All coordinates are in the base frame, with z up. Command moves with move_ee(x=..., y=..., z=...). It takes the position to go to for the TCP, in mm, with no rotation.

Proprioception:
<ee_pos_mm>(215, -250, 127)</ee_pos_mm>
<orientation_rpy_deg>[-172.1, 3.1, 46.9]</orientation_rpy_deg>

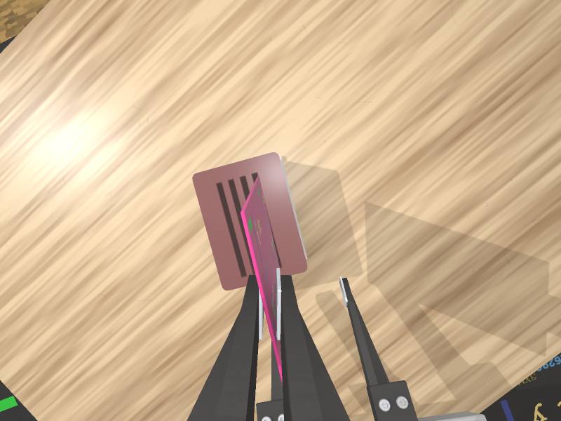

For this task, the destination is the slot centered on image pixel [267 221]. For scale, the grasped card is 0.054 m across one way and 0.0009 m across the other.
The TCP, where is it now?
(215, -250, 127)
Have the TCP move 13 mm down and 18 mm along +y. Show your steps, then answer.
Now at (215, -250, 127)
Move by (0, 18, -13)
x: 215 + 0 = 215
y: -250 + 18 = -232
z: 127 - 13 = 114
=> move_ee(x=215, y=-232, z=114)
